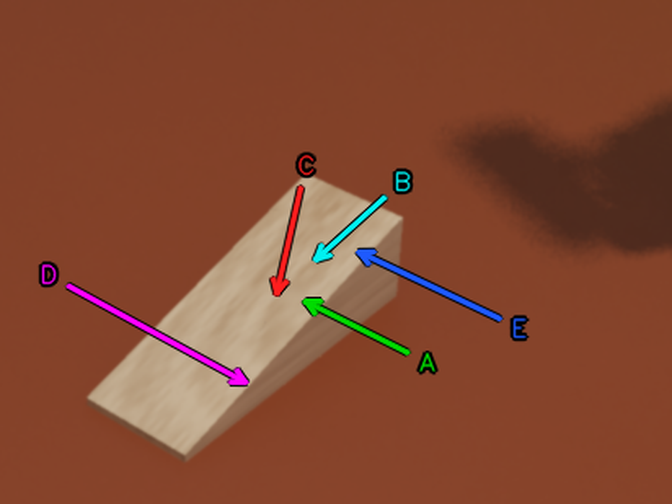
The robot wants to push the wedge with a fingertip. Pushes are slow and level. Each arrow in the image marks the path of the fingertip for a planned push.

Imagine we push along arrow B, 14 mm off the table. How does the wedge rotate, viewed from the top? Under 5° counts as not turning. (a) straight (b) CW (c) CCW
a
